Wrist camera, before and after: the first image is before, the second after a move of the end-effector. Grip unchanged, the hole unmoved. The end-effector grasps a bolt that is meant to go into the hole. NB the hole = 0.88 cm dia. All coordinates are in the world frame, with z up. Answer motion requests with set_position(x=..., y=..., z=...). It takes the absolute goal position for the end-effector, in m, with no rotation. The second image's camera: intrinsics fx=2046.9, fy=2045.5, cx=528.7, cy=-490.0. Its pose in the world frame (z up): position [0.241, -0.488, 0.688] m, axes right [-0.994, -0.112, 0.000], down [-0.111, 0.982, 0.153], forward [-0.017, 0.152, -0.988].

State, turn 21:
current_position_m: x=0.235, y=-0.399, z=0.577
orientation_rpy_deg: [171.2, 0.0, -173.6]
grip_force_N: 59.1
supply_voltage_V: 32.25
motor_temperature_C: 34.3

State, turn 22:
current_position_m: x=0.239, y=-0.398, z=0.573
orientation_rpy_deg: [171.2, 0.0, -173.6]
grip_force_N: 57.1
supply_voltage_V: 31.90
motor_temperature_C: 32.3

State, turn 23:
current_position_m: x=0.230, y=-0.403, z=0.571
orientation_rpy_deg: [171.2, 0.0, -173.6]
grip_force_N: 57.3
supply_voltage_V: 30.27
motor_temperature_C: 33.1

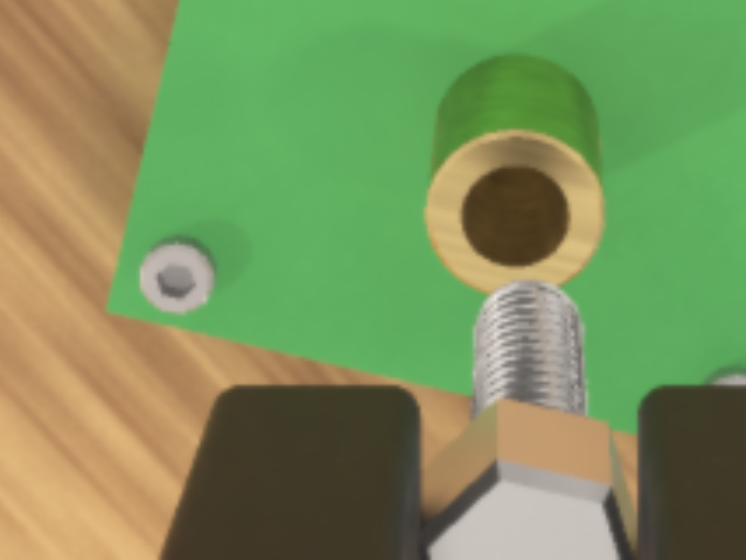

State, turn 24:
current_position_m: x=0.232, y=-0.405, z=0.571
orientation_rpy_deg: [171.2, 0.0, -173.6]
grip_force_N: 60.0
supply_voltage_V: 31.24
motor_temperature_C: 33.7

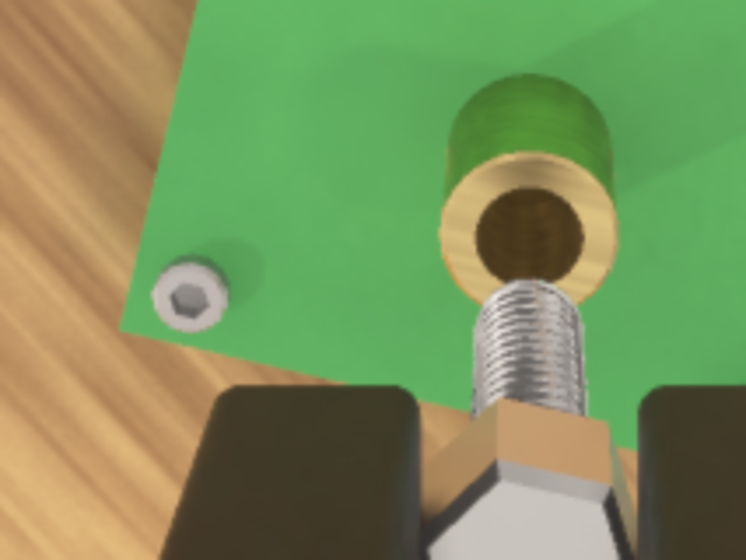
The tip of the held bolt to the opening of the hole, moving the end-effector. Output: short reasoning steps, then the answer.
Now at x=0.232, y=-0.405, z=0.571
Move by x=0.000, y=0.000, z=-0.013
x: 0.232 + 0.000 = 0.232
y: -0.405 + 0.000 = -0.405
z: 0.571 - 0.013 = 0.558
Final answer: set_position(x=0.232, y=-0.405, z=0.558)
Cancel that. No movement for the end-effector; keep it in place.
set_position(x=0.232, y=-0.405, z=0.571)
